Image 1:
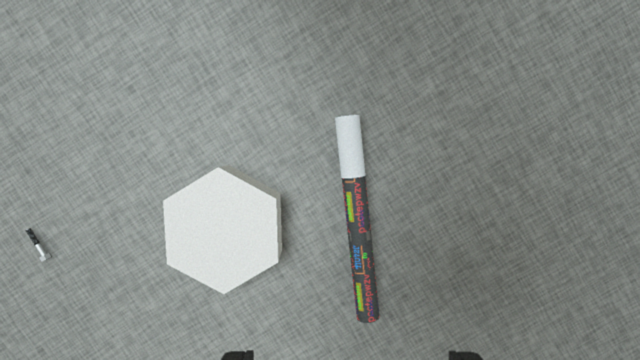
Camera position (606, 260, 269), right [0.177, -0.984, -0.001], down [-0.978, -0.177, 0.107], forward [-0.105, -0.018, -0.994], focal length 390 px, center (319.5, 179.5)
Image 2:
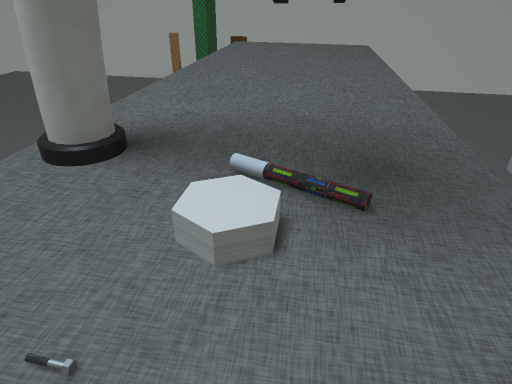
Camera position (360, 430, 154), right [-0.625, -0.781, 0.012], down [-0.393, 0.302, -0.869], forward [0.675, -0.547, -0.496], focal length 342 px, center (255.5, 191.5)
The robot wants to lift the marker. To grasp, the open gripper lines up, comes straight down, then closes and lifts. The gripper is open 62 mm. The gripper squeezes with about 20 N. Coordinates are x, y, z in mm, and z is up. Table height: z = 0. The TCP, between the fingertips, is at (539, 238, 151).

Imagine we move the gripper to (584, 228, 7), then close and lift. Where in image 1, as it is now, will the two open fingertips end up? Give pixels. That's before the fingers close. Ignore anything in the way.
(315, 177) and (407, 177)

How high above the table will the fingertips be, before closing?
7 mm

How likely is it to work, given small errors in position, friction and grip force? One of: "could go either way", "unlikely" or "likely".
likely

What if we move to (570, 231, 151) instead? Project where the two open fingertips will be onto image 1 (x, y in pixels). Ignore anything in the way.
(292, 268) and (490, 269)
